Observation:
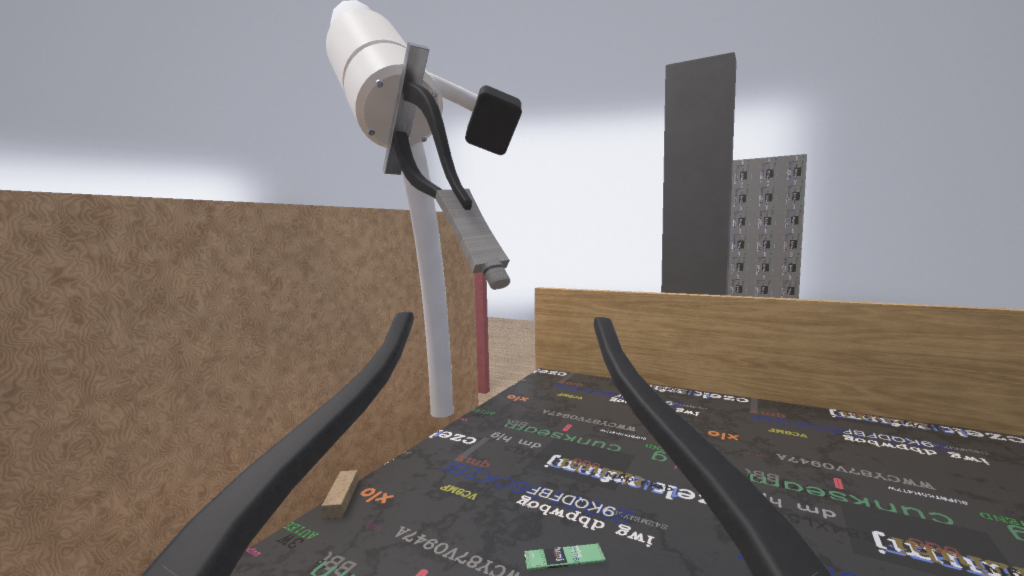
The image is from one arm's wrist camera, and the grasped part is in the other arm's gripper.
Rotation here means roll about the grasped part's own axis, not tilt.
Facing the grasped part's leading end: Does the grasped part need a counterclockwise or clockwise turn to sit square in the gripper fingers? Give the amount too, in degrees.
6 degrees clockwise
